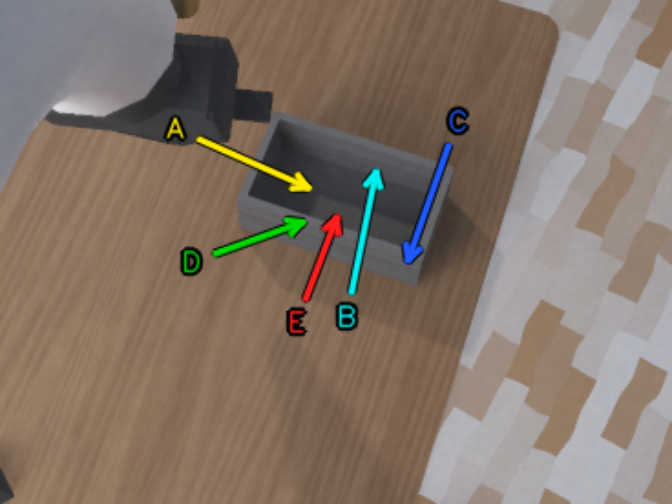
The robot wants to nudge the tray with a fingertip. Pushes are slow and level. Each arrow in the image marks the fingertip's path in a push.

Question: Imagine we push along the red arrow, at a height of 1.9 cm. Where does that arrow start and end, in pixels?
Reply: From (305, 299) to (336, 217)

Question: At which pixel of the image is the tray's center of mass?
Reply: (344, 200)

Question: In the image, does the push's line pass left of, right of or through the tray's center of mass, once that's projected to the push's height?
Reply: Through it

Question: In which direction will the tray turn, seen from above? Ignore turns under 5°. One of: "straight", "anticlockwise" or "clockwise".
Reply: straight
